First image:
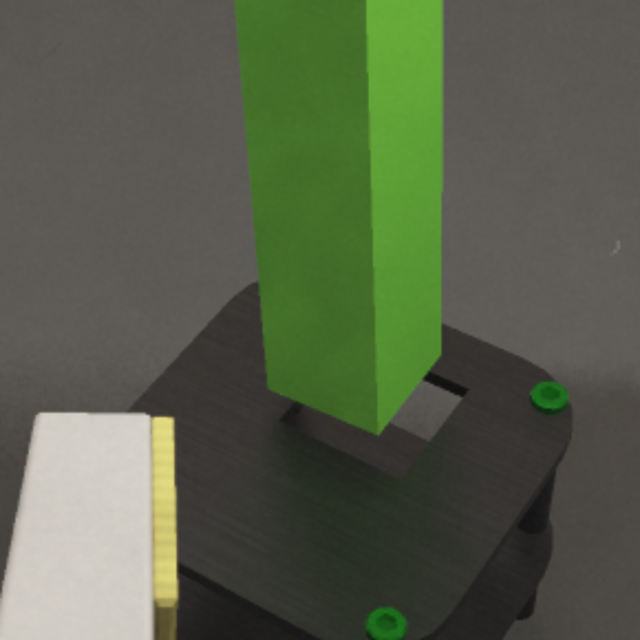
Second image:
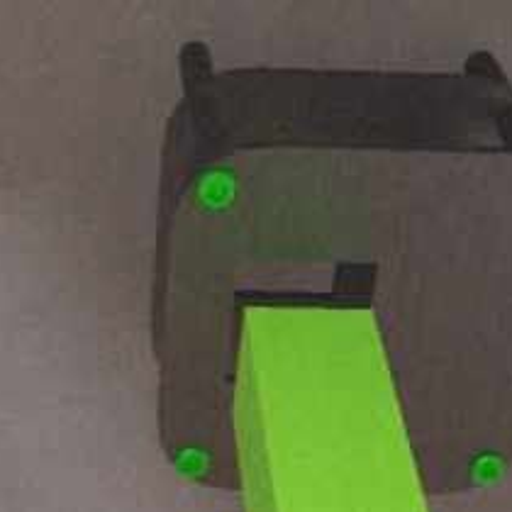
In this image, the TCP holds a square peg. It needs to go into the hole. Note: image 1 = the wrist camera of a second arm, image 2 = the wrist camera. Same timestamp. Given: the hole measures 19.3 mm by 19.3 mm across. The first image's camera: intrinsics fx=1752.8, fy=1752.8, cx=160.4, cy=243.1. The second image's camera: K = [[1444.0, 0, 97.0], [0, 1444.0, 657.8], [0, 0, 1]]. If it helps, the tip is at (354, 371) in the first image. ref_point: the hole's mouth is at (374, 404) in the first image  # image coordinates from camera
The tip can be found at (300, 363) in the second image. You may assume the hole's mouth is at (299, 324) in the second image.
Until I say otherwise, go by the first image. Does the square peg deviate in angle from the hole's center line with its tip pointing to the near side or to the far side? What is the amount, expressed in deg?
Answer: Near side, 1.4°
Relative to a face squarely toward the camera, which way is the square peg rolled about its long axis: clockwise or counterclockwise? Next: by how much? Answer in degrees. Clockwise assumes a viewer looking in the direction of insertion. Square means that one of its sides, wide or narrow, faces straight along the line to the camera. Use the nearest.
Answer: Clockwise, 31.9°
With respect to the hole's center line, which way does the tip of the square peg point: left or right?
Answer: Right
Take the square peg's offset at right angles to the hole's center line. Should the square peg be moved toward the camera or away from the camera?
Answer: toward the camera
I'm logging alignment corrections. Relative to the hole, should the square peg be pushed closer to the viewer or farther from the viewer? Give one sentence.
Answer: It should be pushed closer to the viewer.
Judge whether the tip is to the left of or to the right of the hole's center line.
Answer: Left
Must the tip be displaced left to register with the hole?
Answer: No
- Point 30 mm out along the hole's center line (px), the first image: (382, 247)
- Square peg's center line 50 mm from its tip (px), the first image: (343, 77)
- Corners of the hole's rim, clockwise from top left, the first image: (350, 336), (469, 389), (401, 479), (278, 420)
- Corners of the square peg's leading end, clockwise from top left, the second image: (244, 307), (372, 310), (352, 415), (232, 413)
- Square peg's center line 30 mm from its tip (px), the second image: (326, 497)
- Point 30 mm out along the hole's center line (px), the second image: (326, 442)
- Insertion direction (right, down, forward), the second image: [-0.01, -0.66, 0.75]
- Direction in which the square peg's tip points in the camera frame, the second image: [-0.01, -0.71, 0.71]
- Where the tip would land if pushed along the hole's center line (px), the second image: (296, 345)
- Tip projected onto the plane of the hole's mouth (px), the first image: (353, 395)
